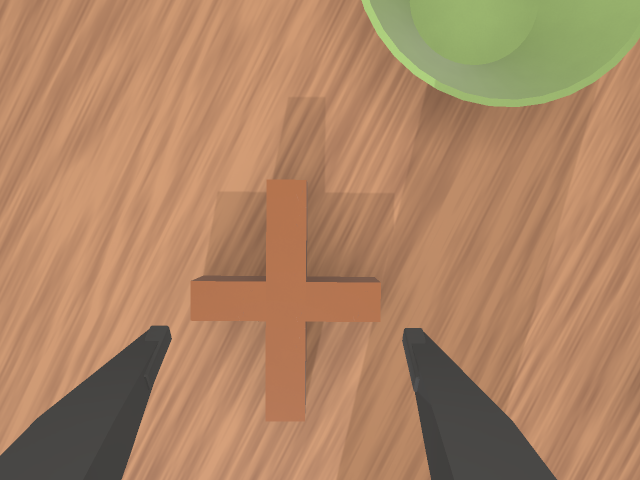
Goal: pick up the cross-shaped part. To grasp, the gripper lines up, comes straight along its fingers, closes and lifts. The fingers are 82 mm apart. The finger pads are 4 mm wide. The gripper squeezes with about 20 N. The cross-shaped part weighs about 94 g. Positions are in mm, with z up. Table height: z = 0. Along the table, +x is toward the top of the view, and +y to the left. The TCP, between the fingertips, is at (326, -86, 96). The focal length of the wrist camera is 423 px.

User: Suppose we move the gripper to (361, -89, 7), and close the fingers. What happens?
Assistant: It's held firmly, and lifts cleanly.
